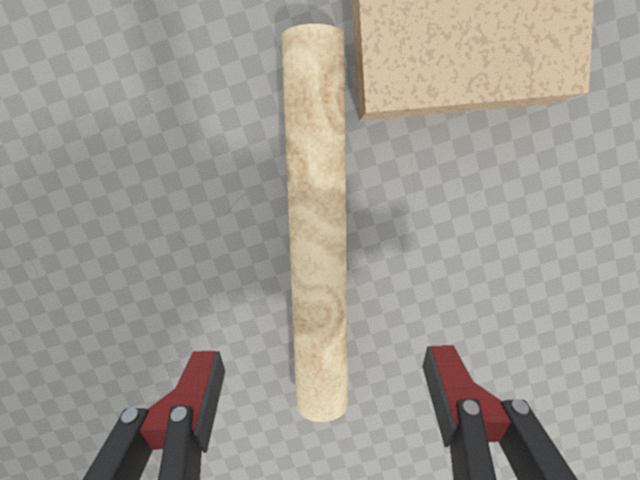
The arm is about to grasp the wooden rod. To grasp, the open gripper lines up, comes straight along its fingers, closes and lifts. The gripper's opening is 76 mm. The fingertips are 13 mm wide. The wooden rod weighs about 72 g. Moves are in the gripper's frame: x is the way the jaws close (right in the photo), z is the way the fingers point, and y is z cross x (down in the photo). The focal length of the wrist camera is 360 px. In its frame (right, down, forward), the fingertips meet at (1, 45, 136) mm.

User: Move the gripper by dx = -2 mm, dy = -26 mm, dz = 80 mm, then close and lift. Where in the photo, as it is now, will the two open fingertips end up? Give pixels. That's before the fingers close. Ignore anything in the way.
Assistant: (242, 196) and (390, 192)

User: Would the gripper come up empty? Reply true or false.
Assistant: false
